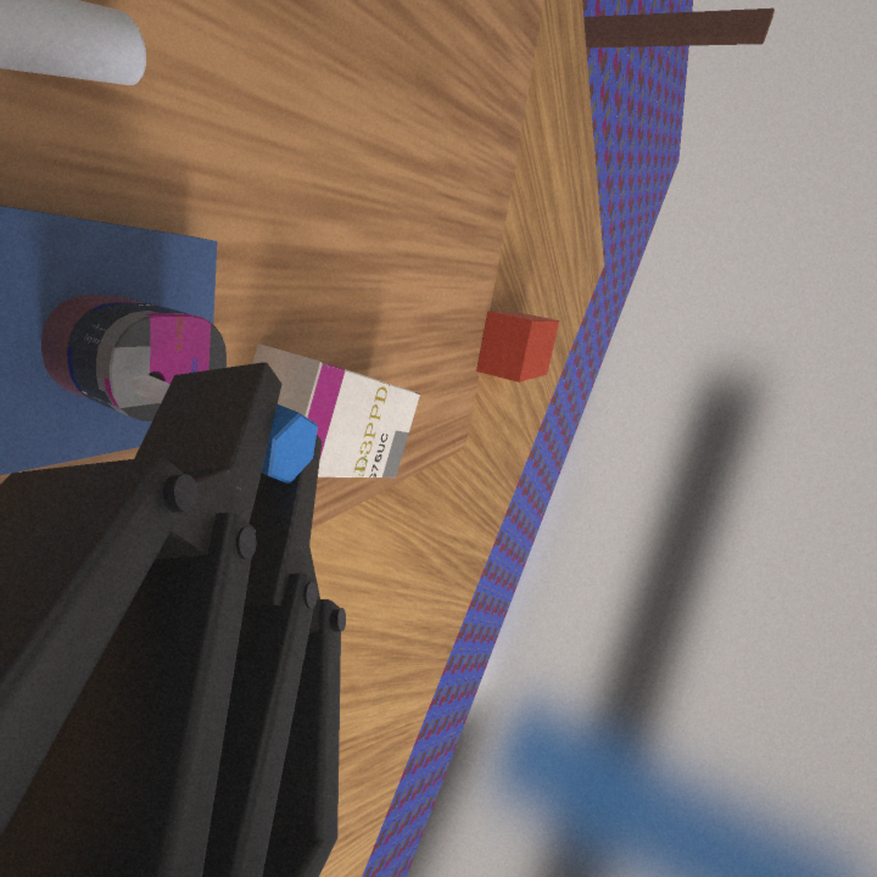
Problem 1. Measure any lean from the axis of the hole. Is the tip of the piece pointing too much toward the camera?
Yes

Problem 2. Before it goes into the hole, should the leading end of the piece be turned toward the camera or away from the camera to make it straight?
away

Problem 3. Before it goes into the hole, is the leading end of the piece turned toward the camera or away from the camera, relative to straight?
toward

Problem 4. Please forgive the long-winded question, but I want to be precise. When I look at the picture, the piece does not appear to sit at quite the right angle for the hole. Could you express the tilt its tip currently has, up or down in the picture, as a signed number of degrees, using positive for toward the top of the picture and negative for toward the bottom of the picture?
+2°

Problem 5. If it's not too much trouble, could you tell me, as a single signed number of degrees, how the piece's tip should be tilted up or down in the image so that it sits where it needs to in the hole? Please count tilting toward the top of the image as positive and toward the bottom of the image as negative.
-2°

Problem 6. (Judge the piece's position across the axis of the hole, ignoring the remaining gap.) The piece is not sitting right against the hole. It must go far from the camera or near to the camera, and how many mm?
Far from the camera, by 8 mm.

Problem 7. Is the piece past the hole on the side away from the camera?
No
